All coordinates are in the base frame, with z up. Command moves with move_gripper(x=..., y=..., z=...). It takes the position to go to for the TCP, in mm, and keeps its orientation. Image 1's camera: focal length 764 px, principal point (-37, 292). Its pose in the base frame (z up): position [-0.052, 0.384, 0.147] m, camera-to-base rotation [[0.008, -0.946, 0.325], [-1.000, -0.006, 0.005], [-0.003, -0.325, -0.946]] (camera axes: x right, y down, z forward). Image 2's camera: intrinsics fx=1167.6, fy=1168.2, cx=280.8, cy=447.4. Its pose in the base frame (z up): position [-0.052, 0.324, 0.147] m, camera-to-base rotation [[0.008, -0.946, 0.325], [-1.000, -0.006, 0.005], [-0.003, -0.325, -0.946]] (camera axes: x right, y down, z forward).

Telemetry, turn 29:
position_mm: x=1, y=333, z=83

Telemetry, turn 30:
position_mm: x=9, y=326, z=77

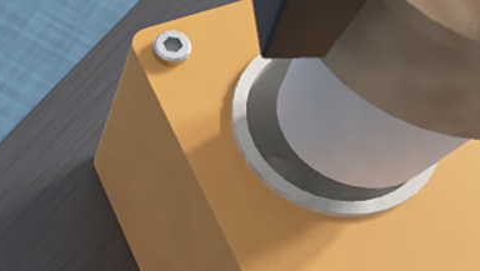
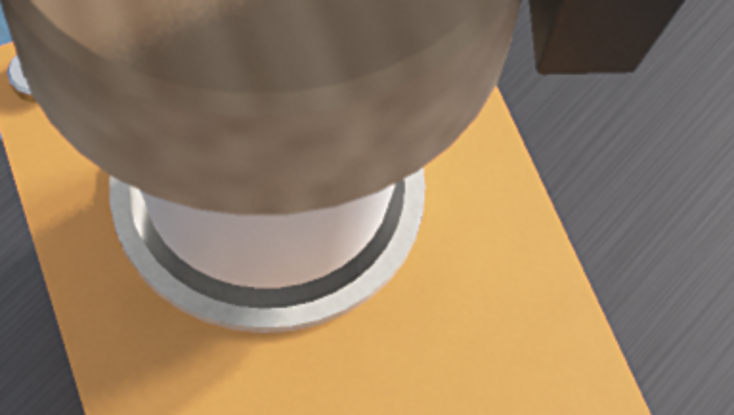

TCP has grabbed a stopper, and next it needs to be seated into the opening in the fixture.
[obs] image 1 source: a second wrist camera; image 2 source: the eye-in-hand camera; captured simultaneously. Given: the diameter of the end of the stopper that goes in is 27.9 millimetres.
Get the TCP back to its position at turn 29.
move_gripper(x=1, y=333, z=83)
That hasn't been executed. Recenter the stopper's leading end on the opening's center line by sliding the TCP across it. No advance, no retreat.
move_gripper(x=12, y=326, z=77)
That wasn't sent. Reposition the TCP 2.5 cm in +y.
move_gripper(x=9, y=351, z=77)
